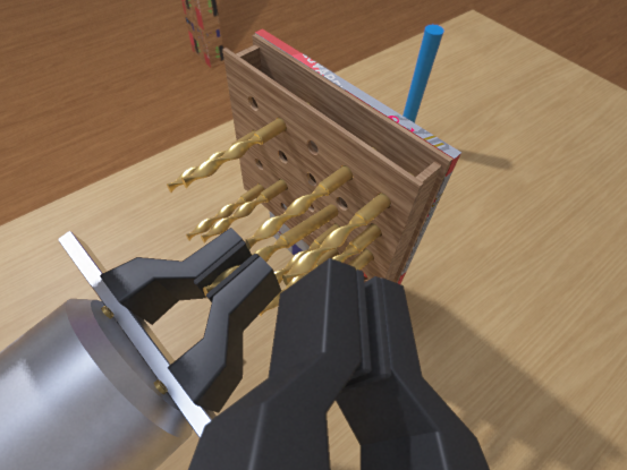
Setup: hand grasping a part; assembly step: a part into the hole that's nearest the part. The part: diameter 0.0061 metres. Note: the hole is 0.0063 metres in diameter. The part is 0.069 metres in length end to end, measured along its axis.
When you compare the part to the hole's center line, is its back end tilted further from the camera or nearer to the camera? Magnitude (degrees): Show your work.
Leading end at (334, 209)
50 mm back along its center line: (246, 266)
If it were straight, that would be at (246, 277)
The difference has a component of 5.1 px nearer to the camera
At about 0.65 px/mm, that's 5.1 / 0.65 = 7.8 mm
Its back end leans asin(7.8 / 50) = 9° that way, so its leading end points further from the camera
Answer: Nearer, 9 deg
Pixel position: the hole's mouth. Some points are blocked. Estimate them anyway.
(341, 203)
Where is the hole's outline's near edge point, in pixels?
(344, 201)
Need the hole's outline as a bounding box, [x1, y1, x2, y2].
[336, 197, 346, 209]
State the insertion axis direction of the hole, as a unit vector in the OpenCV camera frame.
[0.73, -0.56, 0.40]
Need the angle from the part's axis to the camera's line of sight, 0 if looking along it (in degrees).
52 deg
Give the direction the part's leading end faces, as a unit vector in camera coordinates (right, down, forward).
[0.70, -0.47, 0.54]
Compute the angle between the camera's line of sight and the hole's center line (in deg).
59 deg
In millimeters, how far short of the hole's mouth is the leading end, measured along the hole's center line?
4.6 mm
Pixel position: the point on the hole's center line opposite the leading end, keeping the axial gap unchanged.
(334, 209)
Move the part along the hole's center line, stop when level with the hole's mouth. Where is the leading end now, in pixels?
(341, 204)
